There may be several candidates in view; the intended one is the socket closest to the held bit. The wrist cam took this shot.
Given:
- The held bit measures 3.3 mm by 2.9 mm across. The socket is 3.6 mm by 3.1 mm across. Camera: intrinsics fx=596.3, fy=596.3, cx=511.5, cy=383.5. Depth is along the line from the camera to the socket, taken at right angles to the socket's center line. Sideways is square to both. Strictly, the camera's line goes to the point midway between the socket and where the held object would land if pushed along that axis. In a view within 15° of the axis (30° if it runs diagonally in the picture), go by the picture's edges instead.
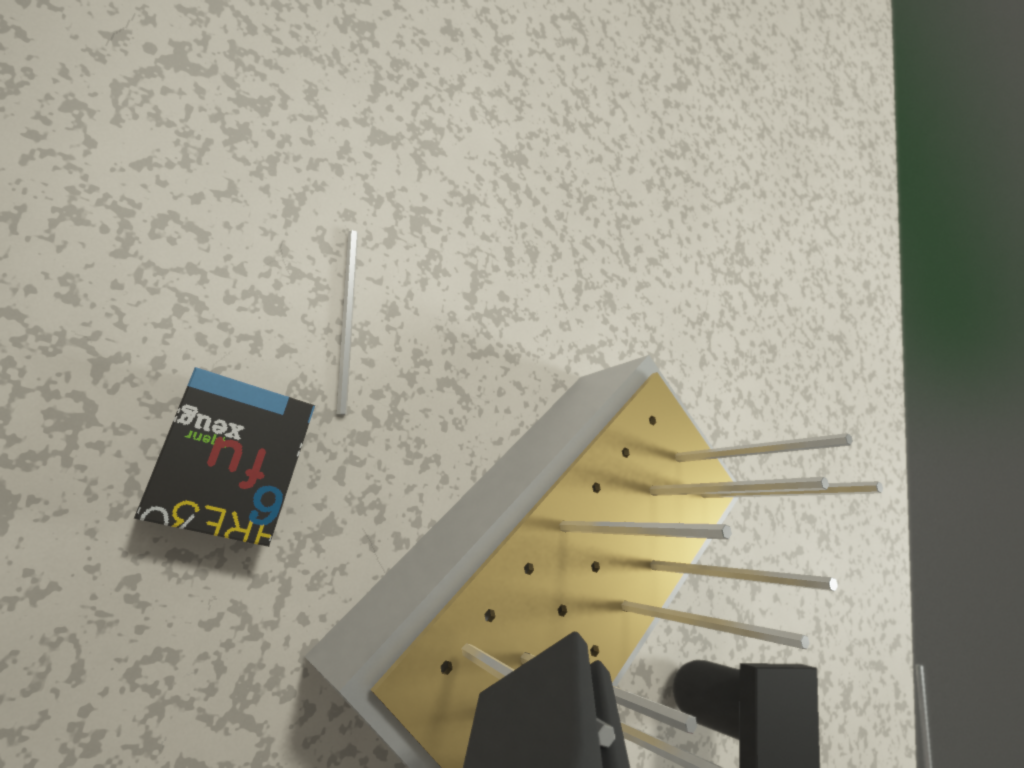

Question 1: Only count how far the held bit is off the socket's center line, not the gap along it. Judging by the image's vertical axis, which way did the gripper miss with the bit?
Up

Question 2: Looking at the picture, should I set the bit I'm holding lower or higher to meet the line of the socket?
lower

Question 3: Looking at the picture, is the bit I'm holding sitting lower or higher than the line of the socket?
higher

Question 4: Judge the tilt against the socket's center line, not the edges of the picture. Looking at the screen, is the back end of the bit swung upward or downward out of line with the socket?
downward

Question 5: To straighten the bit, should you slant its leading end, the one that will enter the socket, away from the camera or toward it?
toward
